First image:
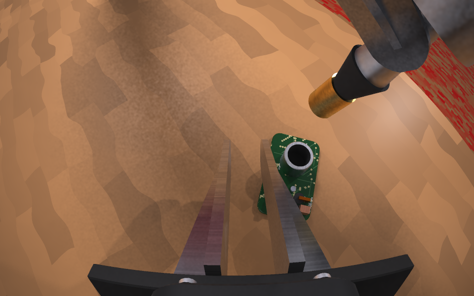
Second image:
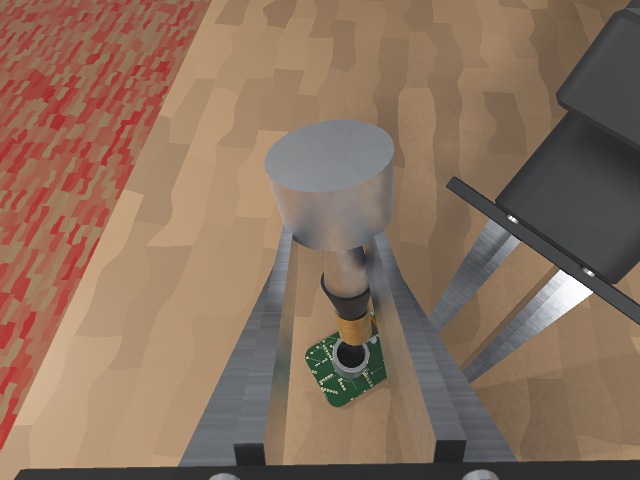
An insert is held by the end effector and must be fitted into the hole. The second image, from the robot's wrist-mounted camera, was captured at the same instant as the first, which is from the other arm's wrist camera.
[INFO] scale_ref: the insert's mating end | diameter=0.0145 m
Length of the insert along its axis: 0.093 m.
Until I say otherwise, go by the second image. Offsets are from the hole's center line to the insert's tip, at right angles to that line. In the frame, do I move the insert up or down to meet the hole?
up
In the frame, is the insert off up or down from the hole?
down
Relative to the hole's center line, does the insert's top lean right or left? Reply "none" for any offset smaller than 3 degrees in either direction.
left
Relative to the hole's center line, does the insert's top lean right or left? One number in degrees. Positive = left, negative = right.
7
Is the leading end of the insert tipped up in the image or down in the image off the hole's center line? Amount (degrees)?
down, 16 degrees
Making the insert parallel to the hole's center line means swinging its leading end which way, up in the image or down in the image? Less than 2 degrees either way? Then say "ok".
up
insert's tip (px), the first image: (320,105)
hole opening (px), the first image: (299,155)
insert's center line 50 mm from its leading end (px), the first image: (398,47)
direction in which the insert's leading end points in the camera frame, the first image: [-0.31, 0.28, 0.91]
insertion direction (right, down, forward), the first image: [-0.03, 0.40, 0.92]
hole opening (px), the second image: (351,353)
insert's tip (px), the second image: (355,331)
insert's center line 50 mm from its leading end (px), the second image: (343,253)
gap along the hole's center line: 54.1 mm
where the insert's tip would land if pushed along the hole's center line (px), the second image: (349,362)
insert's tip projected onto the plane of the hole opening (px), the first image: (294,149)
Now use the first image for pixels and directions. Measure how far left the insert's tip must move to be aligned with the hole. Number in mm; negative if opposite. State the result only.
-2.9
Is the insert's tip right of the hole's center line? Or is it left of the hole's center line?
left
